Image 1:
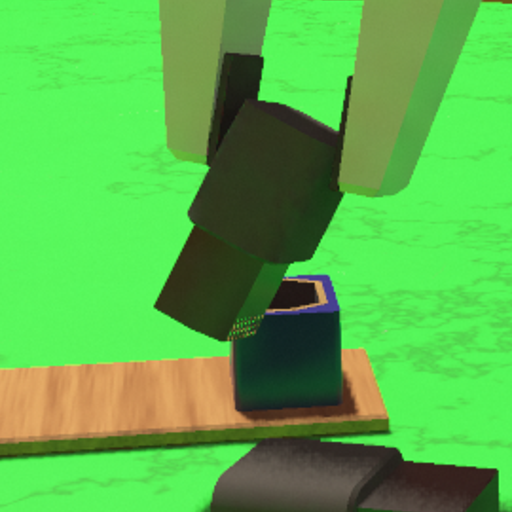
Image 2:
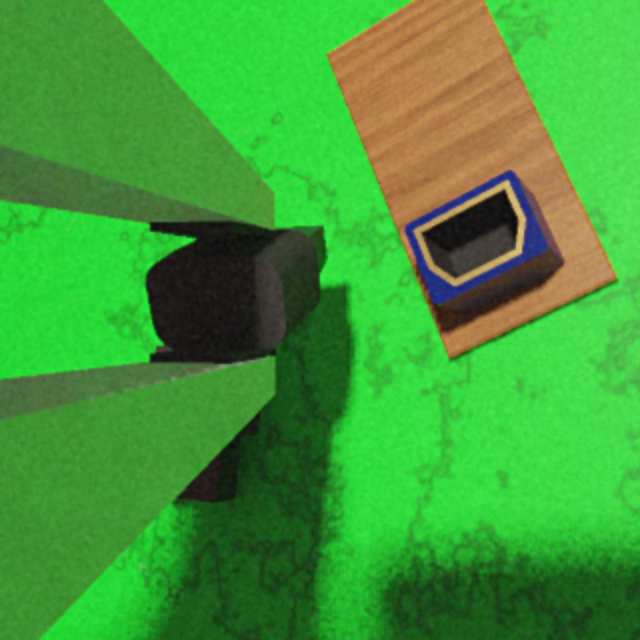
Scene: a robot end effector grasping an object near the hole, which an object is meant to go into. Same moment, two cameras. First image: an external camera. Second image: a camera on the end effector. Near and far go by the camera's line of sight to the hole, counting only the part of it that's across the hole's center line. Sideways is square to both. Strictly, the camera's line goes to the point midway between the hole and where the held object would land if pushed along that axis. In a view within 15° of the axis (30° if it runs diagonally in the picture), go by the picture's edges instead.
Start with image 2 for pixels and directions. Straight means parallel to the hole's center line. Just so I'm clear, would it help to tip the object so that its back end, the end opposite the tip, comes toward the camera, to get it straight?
No
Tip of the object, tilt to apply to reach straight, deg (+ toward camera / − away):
23°
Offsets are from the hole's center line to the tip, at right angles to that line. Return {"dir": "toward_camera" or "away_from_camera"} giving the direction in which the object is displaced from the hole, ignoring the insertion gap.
{"dir": "away_from_camera"}
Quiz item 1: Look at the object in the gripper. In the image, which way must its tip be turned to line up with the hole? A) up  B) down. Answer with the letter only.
B
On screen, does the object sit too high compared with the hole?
No
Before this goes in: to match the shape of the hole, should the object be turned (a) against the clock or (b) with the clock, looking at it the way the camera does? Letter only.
a
